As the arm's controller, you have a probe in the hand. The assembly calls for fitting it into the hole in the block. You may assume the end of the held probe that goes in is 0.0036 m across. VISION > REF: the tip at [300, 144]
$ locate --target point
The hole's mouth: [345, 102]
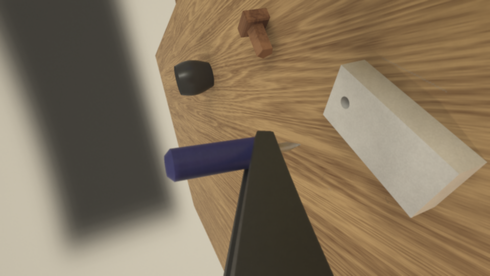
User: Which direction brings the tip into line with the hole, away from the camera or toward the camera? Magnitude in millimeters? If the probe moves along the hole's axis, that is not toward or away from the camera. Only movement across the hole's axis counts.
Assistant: 6 mm away

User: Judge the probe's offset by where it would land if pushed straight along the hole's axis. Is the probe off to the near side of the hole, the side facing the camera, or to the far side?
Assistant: near

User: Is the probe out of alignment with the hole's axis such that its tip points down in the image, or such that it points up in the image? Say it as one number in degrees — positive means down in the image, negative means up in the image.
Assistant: 7

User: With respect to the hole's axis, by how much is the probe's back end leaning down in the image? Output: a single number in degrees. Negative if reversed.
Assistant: -7

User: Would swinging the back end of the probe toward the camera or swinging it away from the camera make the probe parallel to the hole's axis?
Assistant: Away

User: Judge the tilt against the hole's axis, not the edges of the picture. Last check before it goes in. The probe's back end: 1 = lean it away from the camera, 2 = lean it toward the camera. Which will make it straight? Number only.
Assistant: 1

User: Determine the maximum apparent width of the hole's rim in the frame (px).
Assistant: 13

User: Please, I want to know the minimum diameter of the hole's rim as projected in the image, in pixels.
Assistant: 8

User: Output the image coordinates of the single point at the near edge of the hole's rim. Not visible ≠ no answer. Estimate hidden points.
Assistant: [349, 101]

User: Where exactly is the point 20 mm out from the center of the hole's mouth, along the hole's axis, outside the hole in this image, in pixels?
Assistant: [306, 113]

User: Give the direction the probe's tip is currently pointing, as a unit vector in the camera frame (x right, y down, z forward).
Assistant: [0.93, -0.13, 0.36]

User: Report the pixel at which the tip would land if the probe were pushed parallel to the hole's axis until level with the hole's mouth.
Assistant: [361, 125]

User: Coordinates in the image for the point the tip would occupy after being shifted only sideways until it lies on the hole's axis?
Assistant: [285, 118]
